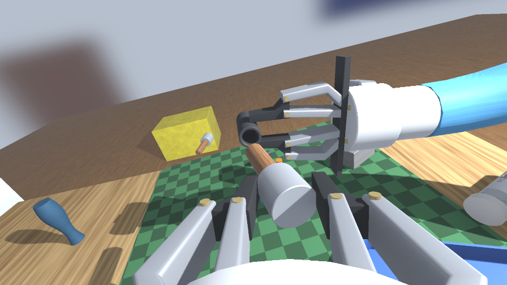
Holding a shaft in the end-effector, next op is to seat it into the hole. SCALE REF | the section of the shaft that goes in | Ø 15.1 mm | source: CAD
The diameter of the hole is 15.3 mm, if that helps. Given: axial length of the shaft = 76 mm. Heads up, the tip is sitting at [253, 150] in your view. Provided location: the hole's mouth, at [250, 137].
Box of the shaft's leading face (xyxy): [246, 144, 259, 156]
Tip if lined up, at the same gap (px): [253, 148]
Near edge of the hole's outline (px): [248, 130]
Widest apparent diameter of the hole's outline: 16 px
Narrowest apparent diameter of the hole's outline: 15 px
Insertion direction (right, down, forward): [-0.12, -0.40, 0.91]
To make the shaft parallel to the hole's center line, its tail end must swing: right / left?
Left
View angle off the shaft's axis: 29°
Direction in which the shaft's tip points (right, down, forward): [-0.29, -0.35, 0.89]
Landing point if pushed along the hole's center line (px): [250, 139]
